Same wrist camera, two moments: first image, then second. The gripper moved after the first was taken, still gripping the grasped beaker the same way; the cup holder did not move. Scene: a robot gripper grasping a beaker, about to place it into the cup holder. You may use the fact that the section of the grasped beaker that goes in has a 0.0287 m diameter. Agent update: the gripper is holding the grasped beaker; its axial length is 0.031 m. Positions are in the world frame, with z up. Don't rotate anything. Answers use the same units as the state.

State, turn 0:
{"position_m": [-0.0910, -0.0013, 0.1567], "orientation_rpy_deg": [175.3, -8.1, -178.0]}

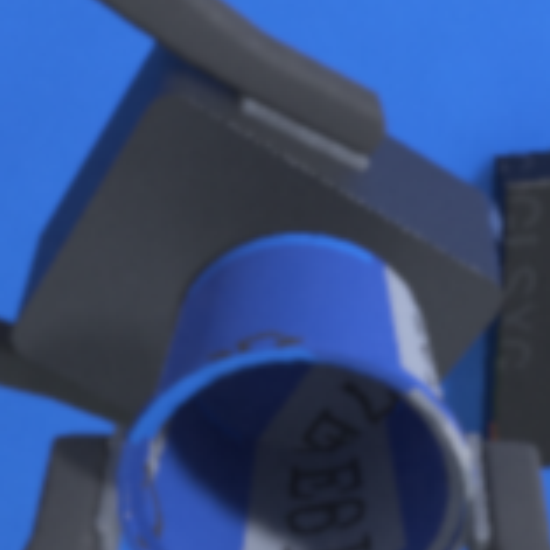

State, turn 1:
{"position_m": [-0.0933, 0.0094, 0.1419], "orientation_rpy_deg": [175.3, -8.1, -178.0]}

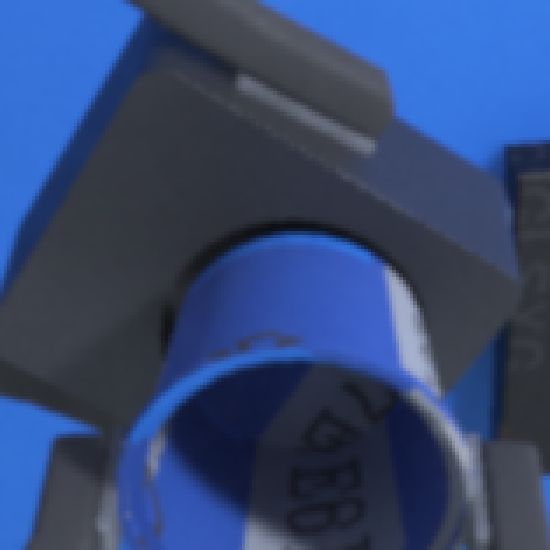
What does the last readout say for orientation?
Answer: [175.3, -8.1, -178.0]
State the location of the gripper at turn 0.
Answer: [-0.0910, -0.0013, 0.1567]
